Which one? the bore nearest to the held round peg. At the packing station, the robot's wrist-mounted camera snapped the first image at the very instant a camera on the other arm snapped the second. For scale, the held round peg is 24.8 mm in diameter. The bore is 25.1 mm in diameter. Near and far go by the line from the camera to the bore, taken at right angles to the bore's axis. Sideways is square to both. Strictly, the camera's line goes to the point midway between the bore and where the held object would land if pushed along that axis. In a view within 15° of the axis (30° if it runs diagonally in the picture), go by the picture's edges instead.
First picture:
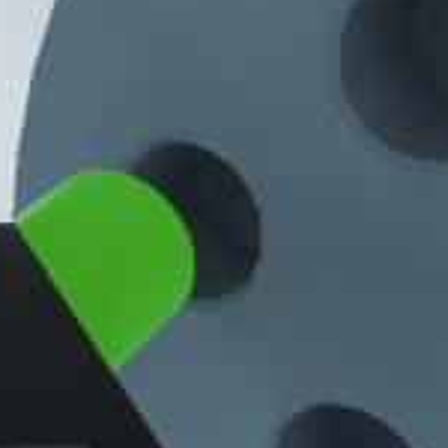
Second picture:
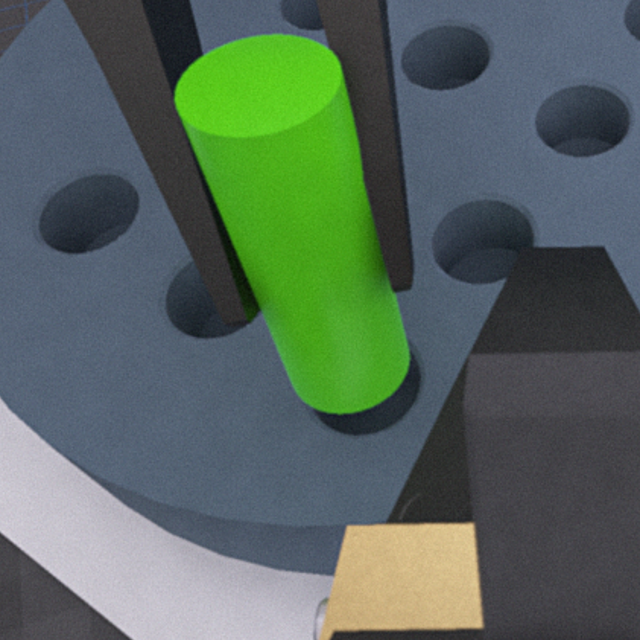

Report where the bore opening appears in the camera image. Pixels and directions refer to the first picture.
(183, 225)
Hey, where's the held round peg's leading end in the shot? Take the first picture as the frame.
(116, 249)
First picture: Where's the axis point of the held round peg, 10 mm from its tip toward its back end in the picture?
(80, 279)
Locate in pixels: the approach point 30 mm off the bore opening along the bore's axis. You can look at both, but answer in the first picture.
(56, 298)
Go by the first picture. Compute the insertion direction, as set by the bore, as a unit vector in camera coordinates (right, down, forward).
[0.68, -0.40, 0.61]
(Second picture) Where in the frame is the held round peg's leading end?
(350, 363)
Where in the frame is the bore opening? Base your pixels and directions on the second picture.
(363, 380)
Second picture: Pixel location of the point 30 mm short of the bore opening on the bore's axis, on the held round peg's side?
(330, 311)
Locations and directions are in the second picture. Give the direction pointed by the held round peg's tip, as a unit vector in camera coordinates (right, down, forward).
[0.02, 0.64, 0.76]
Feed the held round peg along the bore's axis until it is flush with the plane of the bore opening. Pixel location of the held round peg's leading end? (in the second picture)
(364, 391)
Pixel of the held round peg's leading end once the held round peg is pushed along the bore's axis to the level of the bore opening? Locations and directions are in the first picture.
(169, 219)
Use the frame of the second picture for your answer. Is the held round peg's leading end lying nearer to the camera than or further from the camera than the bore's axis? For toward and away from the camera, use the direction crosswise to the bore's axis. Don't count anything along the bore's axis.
nearer
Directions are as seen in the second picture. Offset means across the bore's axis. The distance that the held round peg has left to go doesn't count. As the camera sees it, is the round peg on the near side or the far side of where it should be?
the near side
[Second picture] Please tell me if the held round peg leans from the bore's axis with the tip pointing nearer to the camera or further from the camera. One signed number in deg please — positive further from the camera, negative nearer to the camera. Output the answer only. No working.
-6.5
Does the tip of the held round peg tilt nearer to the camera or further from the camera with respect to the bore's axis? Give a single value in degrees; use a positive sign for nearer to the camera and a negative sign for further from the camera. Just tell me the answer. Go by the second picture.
6.5
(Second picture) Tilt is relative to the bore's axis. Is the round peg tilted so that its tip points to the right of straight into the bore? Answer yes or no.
no
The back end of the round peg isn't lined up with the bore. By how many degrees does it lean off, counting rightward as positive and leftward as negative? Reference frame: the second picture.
+4.9°
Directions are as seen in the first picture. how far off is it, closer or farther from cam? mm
farther, 2 mm
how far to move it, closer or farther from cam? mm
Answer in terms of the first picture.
closer, 2 mm
